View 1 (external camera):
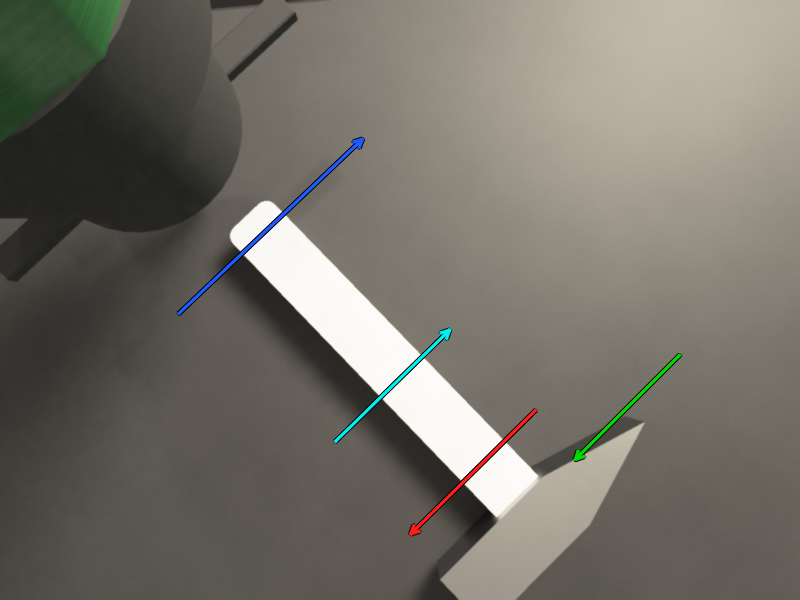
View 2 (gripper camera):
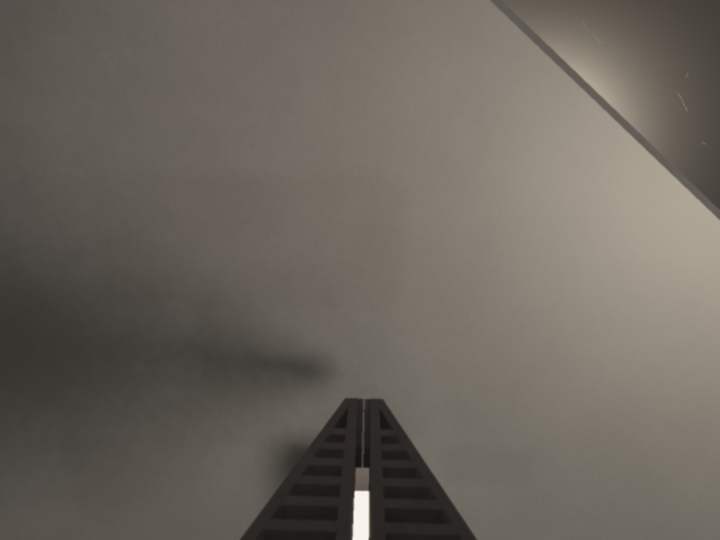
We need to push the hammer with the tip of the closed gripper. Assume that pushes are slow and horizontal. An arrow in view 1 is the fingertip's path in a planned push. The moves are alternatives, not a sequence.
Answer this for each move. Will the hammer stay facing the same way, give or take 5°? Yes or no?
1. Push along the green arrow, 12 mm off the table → No
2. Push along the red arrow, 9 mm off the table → No
